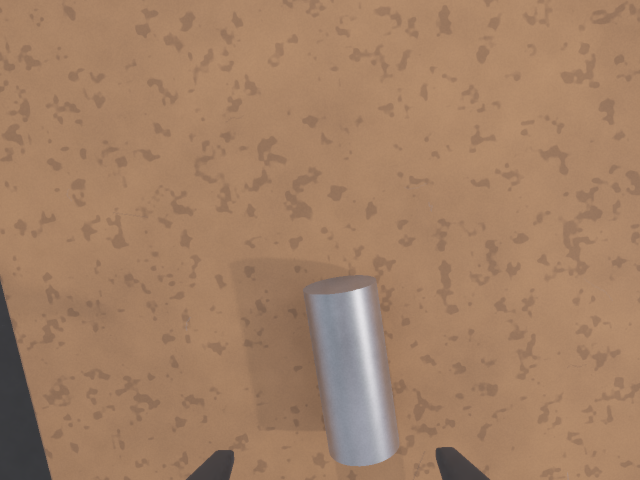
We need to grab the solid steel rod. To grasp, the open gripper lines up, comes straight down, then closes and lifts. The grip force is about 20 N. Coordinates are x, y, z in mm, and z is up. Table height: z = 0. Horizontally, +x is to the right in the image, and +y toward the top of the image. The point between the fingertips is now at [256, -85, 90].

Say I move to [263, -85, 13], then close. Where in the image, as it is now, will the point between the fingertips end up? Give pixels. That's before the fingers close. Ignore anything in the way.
[348, 361]

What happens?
It's held firmly, and lifts cleanly.
